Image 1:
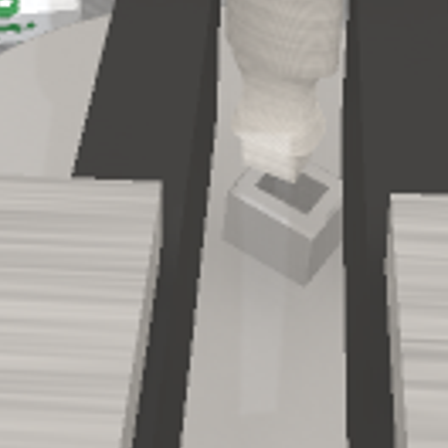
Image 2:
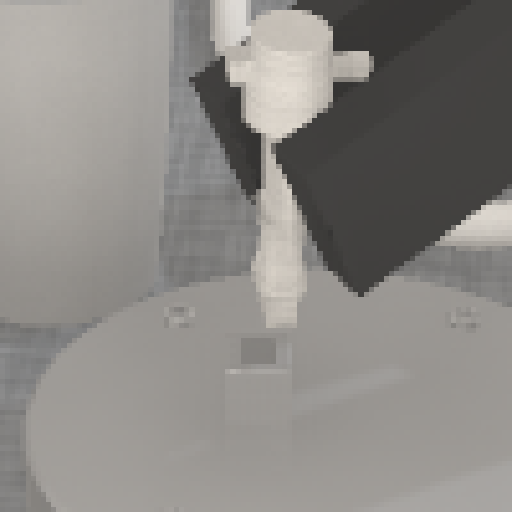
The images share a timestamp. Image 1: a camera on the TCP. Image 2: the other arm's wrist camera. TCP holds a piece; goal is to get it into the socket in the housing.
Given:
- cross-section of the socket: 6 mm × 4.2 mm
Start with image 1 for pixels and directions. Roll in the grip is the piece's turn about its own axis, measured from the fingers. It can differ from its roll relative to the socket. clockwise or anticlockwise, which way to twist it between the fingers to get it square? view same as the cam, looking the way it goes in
anticlockwise
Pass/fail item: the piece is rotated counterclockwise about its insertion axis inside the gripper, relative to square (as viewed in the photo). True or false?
False
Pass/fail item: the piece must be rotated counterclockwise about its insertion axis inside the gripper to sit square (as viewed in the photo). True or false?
True
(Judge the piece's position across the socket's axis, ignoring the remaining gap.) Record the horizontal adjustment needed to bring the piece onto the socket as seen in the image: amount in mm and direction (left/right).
1.8 mm right
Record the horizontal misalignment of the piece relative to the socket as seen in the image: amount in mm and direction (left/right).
1.8 mm left
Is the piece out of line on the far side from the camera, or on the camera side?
On the camera side, 1.7 mm.
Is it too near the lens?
Yes
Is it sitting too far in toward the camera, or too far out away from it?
Too far in toward the camera
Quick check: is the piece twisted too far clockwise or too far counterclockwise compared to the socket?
counterclockwise
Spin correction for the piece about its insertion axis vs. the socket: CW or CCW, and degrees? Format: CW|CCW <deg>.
CW 8
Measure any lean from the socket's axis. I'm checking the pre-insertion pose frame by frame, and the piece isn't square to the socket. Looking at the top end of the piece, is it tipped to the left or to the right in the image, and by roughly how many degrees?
To the left, about 3°
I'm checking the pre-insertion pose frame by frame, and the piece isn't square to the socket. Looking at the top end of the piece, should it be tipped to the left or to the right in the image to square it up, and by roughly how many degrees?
To the right, about 3°
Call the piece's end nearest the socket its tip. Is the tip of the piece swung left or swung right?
It's swung right.
